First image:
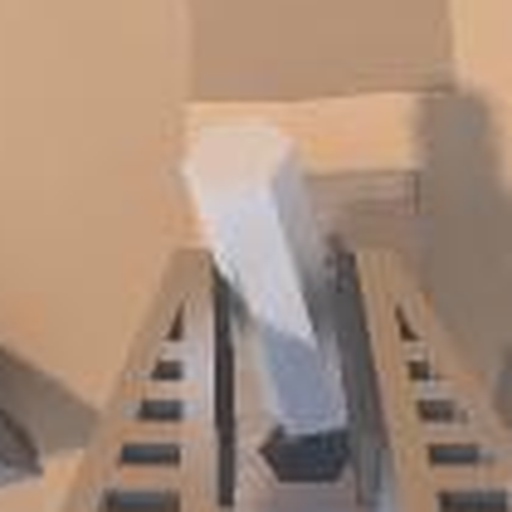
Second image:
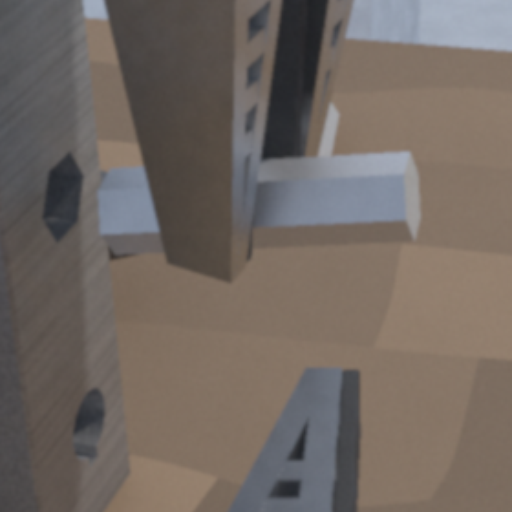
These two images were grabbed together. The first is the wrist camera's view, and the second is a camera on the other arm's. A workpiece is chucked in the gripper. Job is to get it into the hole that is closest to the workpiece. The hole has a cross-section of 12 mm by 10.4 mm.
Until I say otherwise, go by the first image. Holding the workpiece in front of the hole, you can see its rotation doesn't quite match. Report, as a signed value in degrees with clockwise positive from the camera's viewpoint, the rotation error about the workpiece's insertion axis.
-3 degrees

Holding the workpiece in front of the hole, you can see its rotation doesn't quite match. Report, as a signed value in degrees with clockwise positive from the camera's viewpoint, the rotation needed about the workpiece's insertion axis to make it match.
+3 degrees

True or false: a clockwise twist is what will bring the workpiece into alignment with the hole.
True

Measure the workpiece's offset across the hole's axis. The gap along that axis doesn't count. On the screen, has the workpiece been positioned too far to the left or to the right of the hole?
It has been positioned too far to the right.

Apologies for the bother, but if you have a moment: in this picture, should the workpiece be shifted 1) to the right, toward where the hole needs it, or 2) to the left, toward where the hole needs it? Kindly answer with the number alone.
2

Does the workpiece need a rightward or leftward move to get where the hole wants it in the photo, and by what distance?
Leftward, 0.9 mm

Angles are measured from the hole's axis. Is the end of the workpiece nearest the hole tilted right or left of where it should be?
right

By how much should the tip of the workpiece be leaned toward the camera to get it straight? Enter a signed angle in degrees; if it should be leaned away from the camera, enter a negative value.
7°
